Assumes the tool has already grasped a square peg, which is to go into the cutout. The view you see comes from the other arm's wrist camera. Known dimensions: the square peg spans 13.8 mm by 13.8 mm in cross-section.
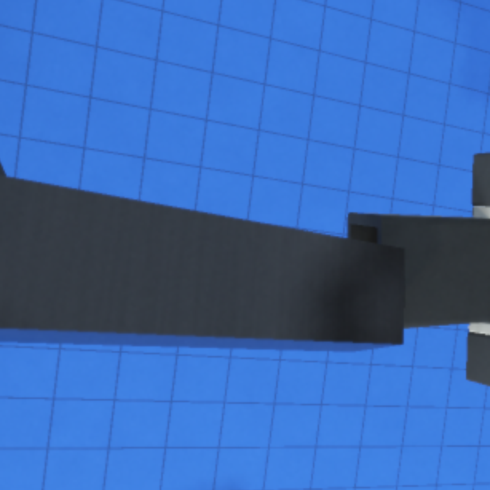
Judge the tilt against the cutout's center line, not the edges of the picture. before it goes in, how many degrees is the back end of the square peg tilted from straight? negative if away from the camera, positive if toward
+12°
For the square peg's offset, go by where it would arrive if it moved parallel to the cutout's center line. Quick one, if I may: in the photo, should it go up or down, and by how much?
Up, 5.6 mm
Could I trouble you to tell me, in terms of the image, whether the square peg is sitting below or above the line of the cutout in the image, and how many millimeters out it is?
Below, 5.6 mm
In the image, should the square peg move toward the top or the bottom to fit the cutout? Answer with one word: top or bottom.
top
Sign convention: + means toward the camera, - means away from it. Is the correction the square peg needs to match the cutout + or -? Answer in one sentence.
The correction is -.
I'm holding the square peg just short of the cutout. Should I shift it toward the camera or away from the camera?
I should shift it away from the camera.
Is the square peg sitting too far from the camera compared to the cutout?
No
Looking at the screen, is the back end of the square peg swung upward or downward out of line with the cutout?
upward
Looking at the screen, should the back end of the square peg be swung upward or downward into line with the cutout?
downward
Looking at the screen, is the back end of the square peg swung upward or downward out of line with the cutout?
upward
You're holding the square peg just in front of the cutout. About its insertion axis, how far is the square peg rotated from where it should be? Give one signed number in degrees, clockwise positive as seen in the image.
-16°
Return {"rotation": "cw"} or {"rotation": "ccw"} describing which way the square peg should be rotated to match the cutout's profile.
{"rotation": "cw"}
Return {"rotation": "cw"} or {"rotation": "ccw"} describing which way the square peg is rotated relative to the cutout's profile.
{"rotation": "ccw"}
